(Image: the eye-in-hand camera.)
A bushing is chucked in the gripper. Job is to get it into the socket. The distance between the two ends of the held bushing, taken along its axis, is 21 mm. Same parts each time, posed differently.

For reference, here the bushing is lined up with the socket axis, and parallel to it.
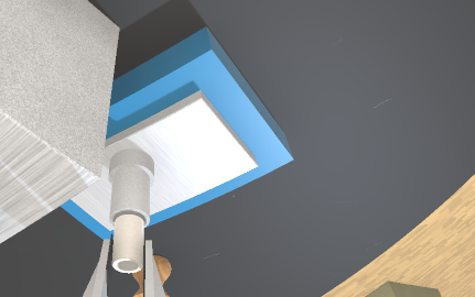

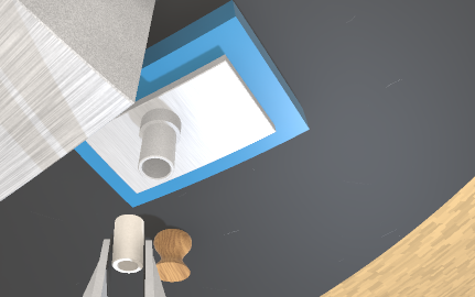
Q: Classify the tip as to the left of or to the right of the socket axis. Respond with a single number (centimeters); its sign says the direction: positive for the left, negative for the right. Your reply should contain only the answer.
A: 0.79

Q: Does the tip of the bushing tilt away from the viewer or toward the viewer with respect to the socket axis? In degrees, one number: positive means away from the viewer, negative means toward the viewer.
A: -1.6
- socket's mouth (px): [156, 169]
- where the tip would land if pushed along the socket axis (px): [137, 173]
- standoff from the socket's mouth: 2.94 cm

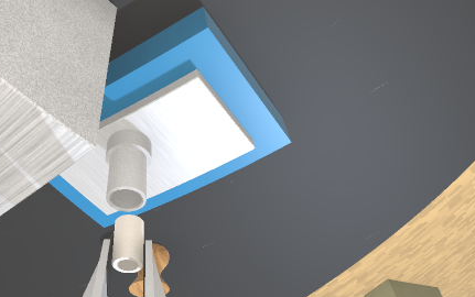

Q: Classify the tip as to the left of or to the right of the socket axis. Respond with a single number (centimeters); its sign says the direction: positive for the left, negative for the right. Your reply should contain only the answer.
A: -0.18

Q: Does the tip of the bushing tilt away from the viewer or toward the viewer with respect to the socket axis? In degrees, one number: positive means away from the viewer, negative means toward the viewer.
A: 2.4
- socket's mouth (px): [126, 200]
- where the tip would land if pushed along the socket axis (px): [130, 211]
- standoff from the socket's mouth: 0.64 cm

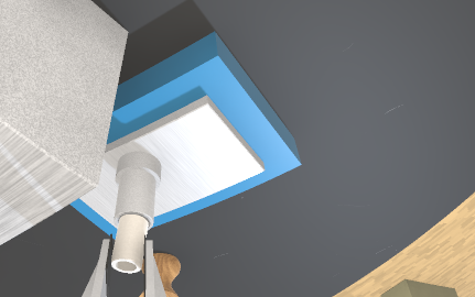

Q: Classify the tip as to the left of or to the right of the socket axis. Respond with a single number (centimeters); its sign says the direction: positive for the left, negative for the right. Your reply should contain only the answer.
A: -0.01

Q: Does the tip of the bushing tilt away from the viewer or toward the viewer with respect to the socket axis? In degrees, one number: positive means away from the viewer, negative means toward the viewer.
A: -1.5
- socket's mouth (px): [133, 222]
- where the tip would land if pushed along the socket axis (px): [134, 217]
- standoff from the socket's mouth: 0.26 cm

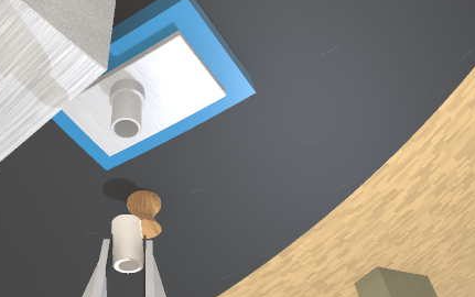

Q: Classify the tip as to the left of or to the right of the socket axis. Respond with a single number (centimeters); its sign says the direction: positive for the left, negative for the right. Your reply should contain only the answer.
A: -0.17

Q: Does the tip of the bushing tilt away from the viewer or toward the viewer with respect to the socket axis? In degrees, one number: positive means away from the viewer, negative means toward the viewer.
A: 0.1
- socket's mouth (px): [125, 129]
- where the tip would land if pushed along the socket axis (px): [129, 117]
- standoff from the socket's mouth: 6.80 cm

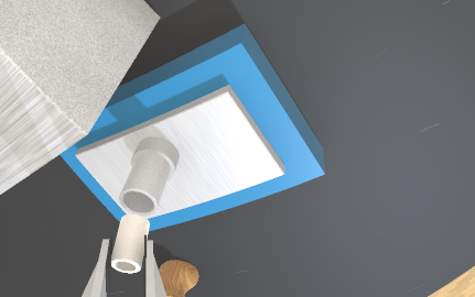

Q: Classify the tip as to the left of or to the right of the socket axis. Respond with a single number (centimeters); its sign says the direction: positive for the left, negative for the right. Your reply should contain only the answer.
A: -0.18

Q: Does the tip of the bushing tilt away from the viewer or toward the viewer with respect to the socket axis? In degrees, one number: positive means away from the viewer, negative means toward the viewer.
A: -5.6
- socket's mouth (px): [137, 203]
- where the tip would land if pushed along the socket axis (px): [140, 210]
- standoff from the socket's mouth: 0.69 cm

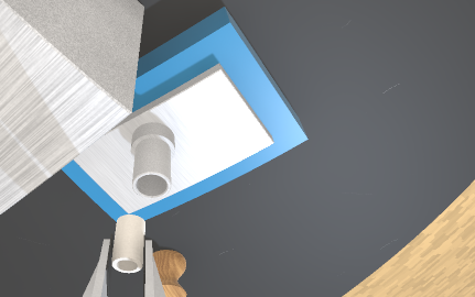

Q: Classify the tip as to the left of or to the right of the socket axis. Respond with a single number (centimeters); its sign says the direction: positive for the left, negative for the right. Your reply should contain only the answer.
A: 0.73

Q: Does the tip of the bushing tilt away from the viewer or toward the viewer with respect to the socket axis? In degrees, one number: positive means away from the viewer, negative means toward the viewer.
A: -3.6
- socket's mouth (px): [151, 186]
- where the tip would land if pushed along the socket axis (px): [133, 199]
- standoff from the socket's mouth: 1.43 cm

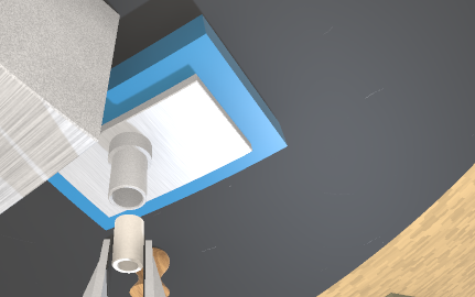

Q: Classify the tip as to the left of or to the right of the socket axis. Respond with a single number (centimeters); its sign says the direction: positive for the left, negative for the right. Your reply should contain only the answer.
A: -0.15

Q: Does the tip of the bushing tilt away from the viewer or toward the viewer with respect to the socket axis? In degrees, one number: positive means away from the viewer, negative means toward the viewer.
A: -1.9
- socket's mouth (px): [127, 198]
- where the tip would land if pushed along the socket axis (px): [130, 201]
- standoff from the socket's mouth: 1.18 cm
